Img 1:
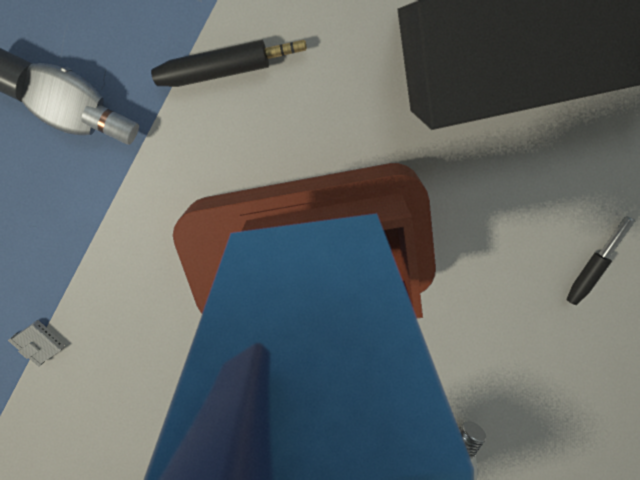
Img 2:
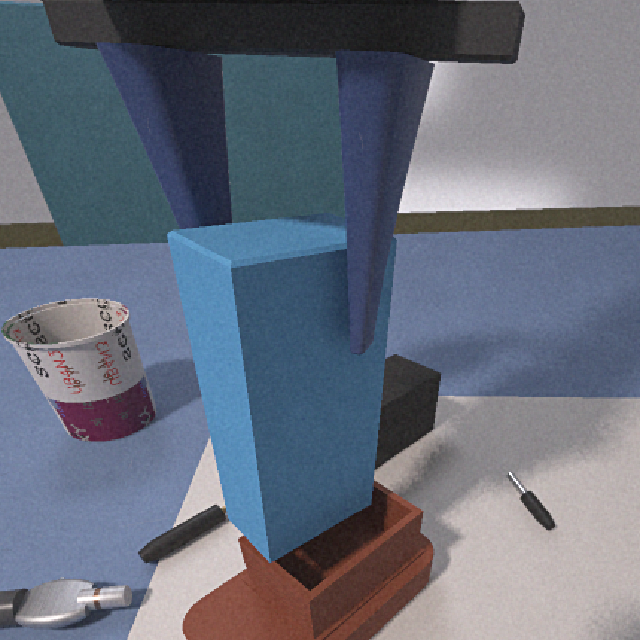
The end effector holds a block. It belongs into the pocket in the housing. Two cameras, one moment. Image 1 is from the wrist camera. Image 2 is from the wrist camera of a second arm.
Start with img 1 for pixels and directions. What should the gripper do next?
Swing the block's rear end 3° to the left, pivoting on its tip. Turn it 3° anticlockwise, as seen from its rear end. Shift the block 7.5 mm to the right and 9.5 mm further from the camera. Then guide it straight in.

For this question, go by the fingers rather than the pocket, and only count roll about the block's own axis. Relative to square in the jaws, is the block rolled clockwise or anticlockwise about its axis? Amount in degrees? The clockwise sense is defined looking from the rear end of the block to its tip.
Clockwise, 29°
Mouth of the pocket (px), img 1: [331, 283]
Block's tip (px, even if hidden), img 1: [309, 259]
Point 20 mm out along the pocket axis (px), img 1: [332, 318]
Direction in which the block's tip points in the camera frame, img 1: [-0.02, -0.45, 0.89]
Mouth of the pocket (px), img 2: [333, 524]
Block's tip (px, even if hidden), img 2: [302, 513]
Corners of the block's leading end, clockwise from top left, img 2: [232, 521], [327, 473], [367, 505], [271, 561]
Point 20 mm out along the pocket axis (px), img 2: [331, 481]
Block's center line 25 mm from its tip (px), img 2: [299, 457]
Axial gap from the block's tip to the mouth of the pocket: 1.8 mm
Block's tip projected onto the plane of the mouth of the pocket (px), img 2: [302, 516]
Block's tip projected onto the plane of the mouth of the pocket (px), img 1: [309, 256]

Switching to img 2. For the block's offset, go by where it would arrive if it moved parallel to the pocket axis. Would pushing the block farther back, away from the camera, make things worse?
Yes

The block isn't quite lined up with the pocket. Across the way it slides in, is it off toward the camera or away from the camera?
away

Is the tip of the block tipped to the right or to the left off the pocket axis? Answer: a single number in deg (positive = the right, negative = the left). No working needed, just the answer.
-3

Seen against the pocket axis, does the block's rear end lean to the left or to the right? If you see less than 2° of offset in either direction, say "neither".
Right
